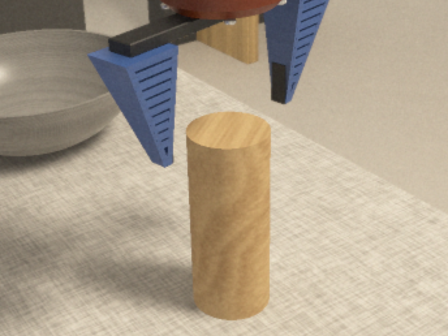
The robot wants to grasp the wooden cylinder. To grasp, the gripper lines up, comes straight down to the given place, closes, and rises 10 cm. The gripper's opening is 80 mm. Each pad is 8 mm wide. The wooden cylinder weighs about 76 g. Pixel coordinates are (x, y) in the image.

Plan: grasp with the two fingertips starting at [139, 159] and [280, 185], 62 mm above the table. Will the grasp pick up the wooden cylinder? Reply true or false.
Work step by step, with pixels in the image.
Way in: clear.
The fingers overlap it by 37 mm from their tips.
They only catch its edge, so the first finger pushes it aside.
Answer: false
